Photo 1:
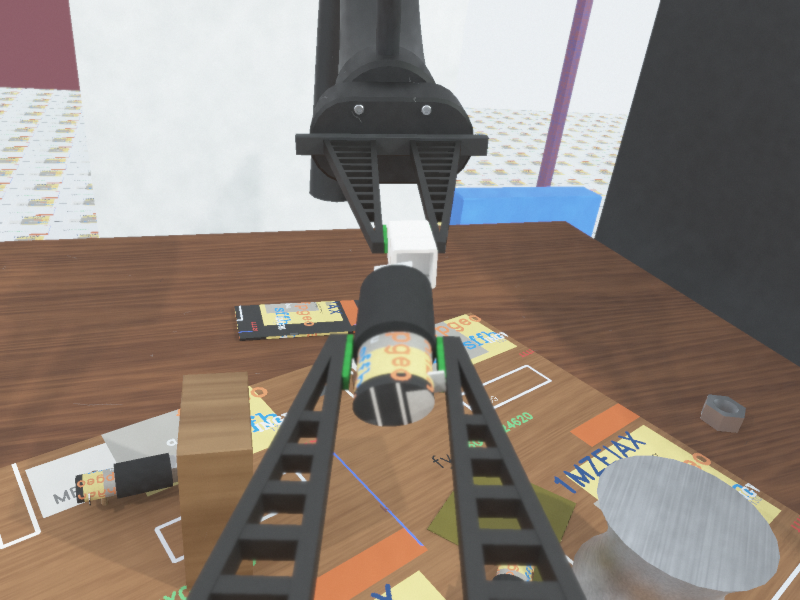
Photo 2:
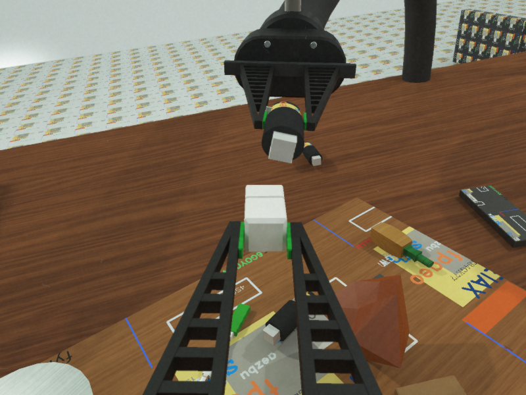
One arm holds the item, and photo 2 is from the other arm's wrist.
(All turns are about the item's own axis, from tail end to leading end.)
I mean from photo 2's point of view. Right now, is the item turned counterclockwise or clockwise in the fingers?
Clockwise
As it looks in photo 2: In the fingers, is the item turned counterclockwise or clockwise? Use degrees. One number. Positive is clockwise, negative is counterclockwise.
10
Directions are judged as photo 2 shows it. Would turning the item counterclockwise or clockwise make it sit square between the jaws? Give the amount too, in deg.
Counterclockwise, 10 deg
